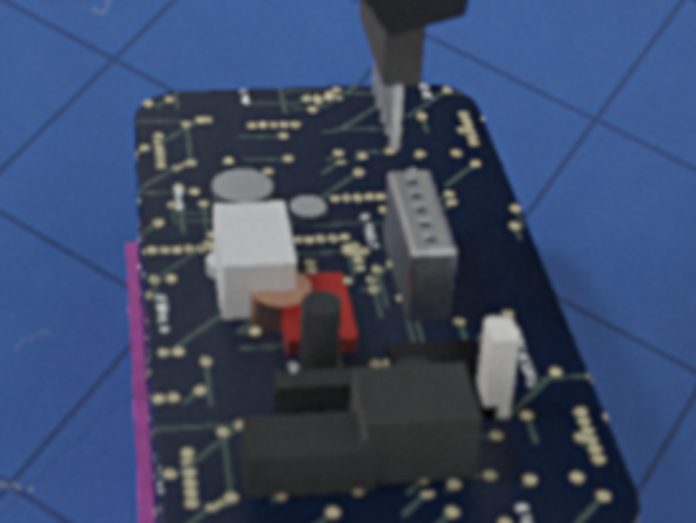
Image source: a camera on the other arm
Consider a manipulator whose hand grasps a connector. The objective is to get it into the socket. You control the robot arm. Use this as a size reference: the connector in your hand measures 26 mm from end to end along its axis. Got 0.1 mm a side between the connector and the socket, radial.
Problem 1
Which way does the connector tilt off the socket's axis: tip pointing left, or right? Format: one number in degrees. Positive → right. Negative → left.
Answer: 0.5

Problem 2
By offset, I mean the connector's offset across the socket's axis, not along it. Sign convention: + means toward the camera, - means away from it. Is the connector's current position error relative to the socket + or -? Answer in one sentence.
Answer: The error is +.

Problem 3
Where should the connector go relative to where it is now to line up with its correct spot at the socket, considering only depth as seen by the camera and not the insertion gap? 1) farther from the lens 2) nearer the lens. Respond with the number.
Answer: 1
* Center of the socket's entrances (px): (421, 208)
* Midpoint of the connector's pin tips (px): (385, 119)
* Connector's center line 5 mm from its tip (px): (387, 72)
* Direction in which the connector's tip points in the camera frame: [-0.02, 0.83, 0.55]
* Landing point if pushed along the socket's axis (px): (378, 209)
